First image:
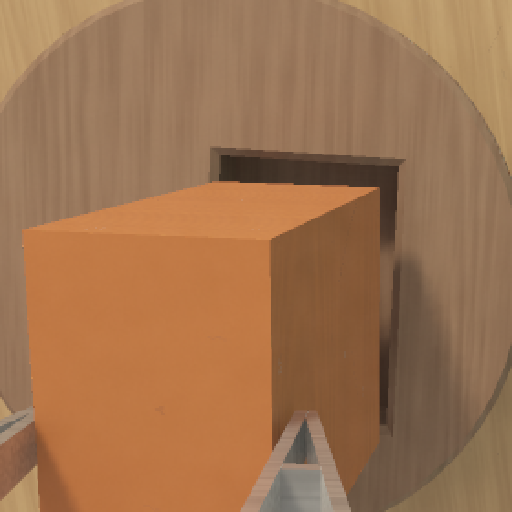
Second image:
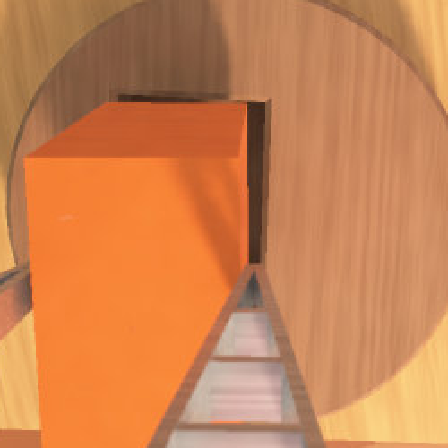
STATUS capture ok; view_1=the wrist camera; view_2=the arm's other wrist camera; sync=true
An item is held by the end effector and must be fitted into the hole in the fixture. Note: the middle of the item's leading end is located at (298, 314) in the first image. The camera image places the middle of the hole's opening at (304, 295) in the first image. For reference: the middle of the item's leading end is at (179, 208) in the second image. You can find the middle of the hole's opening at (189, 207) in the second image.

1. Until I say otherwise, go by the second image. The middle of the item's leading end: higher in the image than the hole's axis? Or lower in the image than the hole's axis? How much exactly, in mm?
2.1 mm higher

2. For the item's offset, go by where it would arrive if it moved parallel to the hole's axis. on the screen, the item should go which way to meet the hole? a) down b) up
a
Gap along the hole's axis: 10.7 mm
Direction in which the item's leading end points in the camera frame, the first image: [0.10, -0.21, 0.97]
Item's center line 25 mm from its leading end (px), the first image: (264, 340)
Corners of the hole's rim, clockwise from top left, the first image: (218, 155), (397, 167), (385, 427), (214, 417)
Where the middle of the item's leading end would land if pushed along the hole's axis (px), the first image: (306, 304)
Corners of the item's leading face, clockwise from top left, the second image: (105, 102), (246, 103), (248, 308), (114, 311)
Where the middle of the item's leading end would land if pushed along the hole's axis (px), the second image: (186, 199)
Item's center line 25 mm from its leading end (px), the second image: (170, 232)
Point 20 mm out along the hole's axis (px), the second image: (175, 225)

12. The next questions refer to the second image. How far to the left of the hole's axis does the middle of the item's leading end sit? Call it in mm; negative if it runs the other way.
0.6

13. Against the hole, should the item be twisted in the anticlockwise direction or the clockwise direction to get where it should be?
clockwise

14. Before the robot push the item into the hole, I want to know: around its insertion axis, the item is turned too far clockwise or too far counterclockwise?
Too far counterclockwise

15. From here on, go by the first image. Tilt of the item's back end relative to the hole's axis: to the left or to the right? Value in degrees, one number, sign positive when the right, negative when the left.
-5
